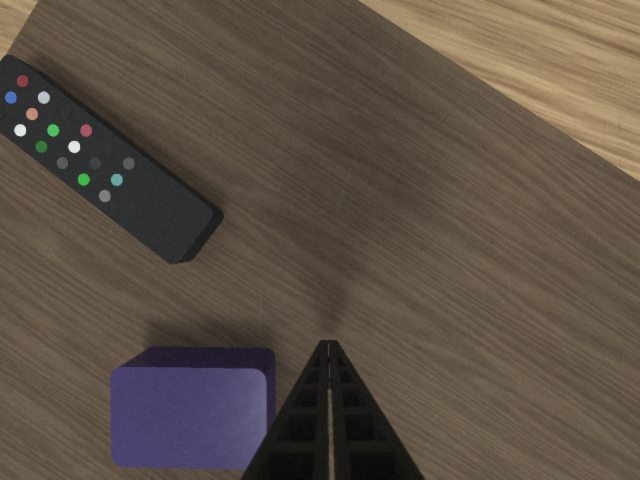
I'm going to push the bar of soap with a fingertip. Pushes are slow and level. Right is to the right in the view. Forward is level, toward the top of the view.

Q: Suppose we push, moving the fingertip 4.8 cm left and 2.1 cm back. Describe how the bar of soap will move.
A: It slides along with almost no turn.

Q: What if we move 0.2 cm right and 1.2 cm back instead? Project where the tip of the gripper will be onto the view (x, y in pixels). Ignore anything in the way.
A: (332, 368)

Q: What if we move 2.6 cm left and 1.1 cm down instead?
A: (287, 340)

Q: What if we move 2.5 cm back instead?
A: (328, 389)
